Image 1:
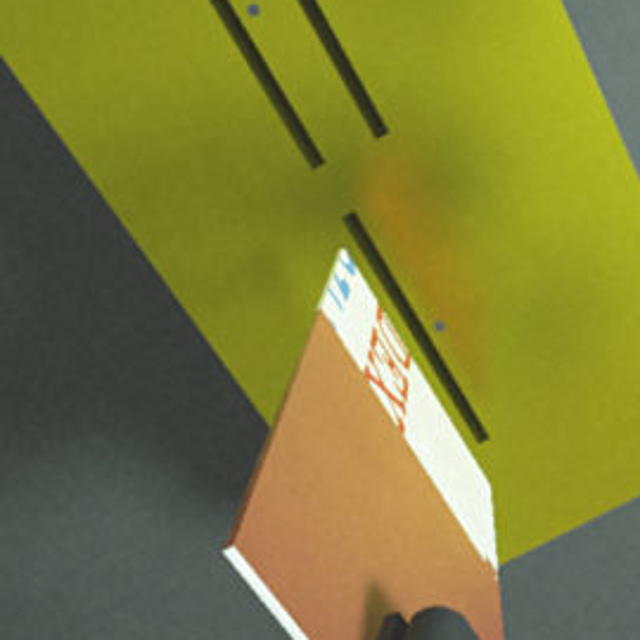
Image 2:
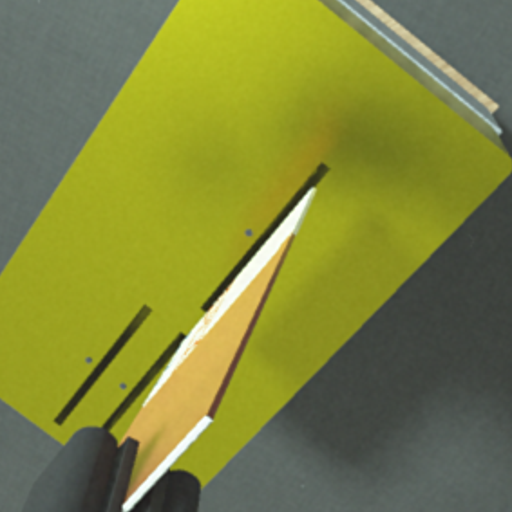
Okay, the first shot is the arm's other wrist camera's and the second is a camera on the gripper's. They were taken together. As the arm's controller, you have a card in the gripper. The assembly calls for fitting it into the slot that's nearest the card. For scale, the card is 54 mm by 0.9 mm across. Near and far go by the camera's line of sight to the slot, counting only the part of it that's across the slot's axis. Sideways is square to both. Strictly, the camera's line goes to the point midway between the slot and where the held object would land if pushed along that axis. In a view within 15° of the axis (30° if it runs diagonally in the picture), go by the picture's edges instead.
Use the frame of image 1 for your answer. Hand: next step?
It's lined up and straight, so push it straight in.
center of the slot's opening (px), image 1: [420, 335]
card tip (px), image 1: [419, 375]
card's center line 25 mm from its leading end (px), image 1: [415, 441]
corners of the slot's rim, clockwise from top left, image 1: [340, 217], [354, 210], [490, 438], [478, 444]
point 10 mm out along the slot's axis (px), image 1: [419, 354]
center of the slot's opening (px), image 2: [261, 242]
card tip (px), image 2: [246, 269]
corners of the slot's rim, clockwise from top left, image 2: [321, 161], [330, 168], [207, 314], [199, 308]
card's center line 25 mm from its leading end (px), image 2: [219, 317]
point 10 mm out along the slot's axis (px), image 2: [253, 256]
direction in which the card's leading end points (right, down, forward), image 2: [0.18, -0.32, 0.93]
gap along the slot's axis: 18.7 mm
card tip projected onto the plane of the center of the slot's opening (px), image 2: [262, 241]
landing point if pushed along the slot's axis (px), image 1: [421, 337]
